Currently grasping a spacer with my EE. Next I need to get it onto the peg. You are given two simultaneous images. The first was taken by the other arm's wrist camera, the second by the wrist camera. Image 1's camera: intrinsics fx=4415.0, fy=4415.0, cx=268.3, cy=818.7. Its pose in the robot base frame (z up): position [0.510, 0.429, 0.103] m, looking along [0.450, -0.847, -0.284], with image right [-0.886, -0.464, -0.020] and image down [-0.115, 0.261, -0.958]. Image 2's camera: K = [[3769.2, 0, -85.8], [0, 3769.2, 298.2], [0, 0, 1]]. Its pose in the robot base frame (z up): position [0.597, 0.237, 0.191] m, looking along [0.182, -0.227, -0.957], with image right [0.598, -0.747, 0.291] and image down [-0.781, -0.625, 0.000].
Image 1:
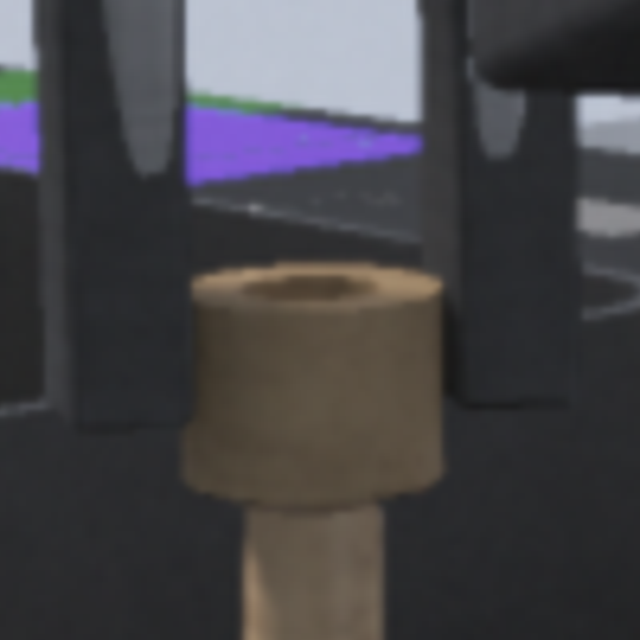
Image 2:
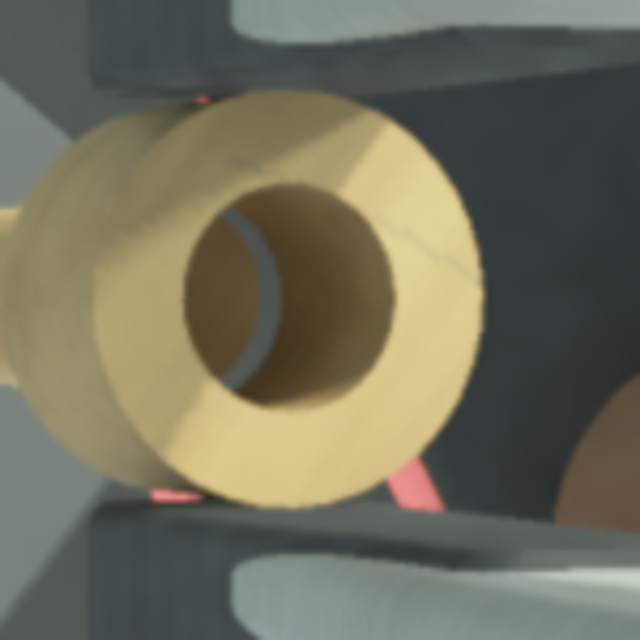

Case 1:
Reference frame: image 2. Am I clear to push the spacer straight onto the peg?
Yes. It's lined up and straight, so guide it straight on.
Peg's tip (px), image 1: (311,500)
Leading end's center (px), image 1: (313,478)
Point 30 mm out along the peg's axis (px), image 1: (303,4)
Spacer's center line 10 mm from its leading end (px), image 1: (309,316)
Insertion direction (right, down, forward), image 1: [0.02, 0.96, 0.28]
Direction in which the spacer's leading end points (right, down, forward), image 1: [0.02, 0.96, 0.29]
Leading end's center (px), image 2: (181,299)
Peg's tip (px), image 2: (168,296)
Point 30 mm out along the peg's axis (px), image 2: (482,296)
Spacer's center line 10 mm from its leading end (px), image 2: (273,298)
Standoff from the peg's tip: 1.4 mm
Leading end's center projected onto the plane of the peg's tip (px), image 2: (169,299)
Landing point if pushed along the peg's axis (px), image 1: (313,499)
